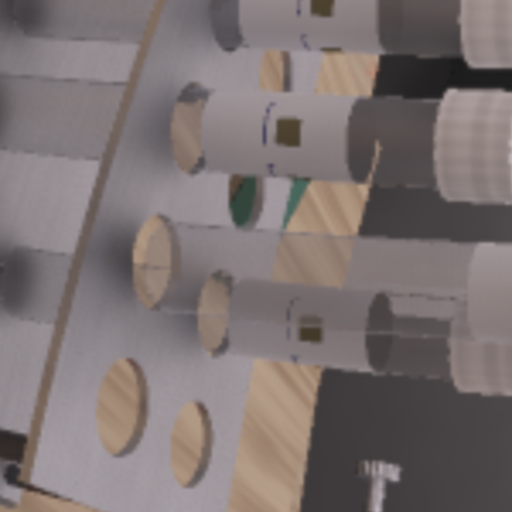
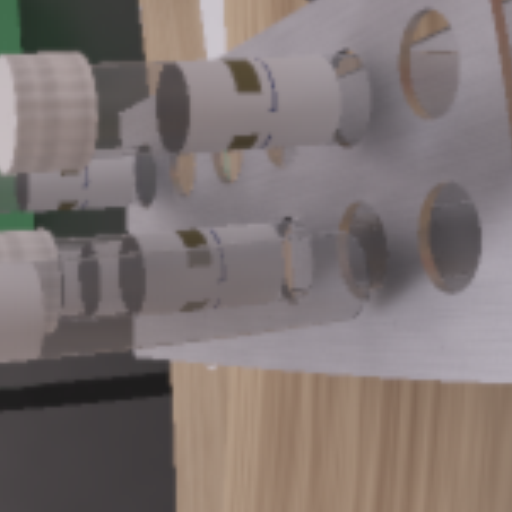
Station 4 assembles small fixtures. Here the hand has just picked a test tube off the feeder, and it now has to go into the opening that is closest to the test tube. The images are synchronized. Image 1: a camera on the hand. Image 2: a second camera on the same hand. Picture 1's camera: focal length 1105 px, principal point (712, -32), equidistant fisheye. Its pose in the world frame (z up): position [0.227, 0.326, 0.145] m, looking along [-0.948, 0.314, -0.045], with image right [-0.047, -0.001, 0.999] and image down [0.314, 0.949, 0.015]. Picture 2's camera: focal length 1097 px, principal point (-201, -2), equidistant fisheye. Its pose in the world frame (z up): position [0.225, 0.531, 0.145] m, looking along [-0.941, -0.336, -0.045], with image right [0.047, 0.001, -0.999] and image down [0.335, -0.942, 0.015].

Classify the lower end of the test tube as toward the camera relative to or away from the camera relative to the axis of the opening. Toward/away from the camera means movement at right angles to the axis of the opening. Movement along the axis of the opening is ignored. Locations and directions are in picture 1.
Toward
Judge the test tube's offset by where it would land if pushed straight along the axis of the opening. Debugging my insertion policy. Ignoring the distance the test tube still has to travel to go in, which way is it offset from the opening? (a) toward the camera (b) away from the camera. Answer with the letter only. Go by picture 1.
a
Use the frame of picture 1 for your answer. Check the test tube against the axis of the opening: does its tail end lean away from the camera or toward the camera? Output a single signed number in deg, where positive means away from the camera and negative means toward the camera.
-1
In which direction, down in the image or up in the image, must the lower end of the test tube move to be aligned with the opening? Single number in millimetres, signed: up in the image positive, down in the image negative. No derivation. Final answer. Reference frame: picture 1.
0.4
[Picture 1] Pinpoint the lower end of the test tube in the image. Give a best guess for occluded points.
(164, 265)
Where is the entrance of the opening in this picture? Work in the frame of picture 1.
(157, 262)
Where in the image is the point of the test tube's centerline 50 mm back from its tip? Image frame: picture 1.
(431, 289)
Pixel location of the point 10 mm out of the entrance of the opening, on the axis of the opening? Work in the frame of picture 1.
(204, 268)
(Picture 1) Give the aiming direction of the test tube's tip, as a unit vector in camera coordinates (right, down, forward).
[-1.00, 0.00, 0.05]
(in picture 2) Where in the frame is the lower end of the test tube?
(348, 274)
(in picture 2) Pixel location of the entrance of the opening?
(361, 250)
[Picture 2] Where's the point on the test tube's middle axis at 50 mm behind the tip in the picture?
(80, 306)
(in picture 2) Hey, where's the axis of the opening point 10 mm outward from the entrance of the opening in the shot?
(313, 256)
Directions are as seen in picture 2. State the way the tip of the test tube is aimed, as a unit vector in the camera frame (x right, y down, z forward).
[1.00, -0.03, 0.04]
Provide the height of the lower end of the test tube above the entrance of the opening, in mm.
4.1 mm
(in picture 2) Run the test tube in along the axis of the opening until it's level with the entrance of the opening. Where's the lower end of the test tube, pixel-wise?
(368, 272)
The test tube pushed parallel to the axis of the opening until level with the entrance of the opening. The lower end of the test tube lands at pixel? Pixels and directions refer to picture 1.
(145, 263)
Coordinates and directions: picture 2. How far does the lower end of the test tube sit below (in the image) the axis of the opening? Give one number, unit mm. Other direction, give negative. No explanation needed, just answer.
4.0
